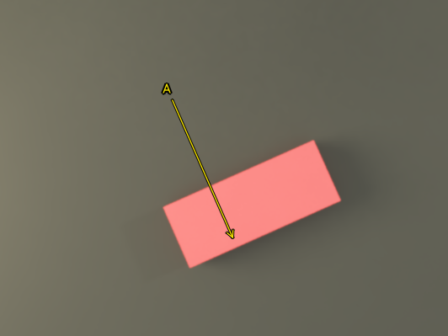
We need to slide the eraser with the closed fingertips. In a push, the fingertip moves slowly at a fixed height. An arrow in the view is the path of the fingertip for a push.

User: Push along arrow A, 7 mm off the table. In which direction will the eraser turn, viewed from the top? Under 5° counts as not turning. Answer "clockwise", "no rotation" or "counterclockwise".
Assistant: counterclockwise
